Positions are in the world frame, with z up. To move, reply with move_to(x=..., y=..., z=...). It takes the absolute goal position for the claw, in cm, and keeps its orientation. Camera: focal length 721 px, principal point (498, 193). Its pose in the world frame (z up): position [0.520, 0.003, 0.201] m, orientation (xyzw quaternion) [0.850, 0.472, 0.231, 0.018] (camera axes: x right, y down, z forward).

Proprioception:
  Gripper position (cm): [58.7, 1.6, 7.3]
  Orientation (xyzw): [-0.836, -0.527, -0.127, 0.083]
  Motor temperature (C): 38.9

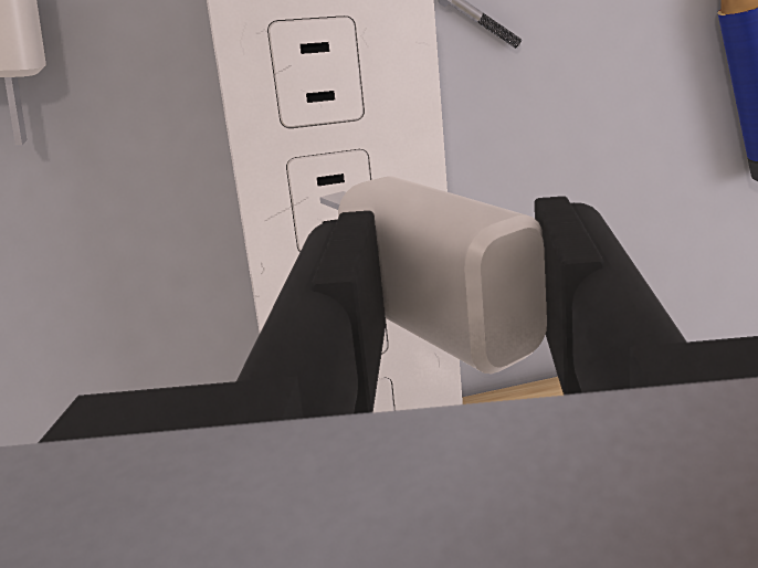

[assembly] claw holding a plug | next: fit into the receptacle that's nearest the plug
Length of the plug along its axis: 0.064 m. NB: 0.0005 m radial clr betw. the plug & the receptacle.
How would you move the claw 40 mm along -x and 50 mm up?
move_to(x=54.7, y=1.6, z=12.3)
